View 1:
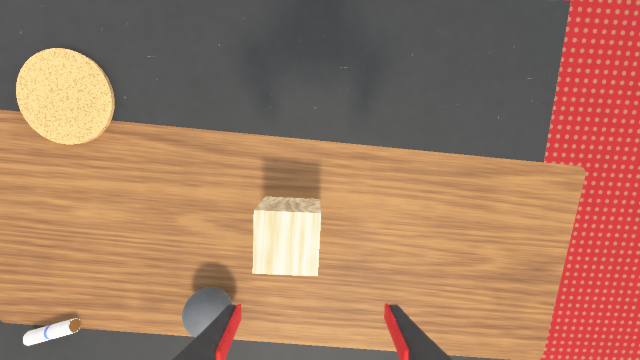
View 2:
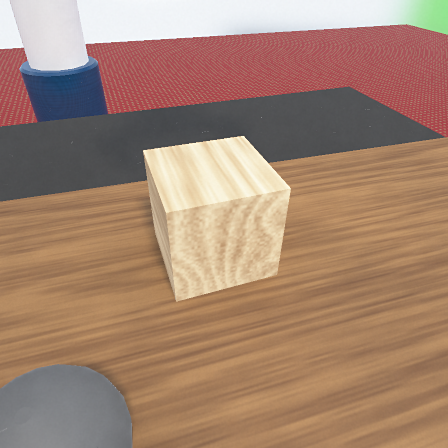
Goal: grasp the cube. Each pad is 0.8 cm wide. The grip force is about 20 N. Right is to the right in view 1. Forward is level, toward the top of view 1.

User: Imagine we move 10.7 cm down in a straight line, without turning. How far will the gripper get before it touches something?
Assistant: About 9.5 cm
